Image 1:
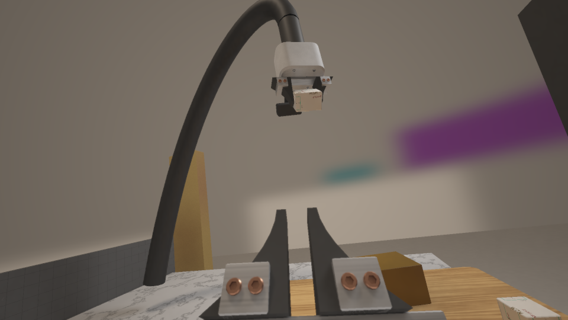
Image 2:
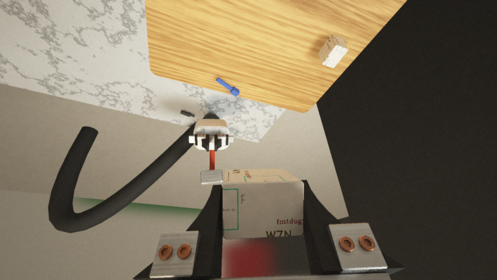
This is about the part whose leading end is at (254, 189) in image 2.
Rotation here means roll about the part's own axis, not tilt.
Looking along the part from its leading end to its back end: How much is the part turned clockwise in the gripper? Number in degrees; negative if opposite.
-3.4
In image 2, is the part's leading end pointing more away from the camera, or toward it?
away
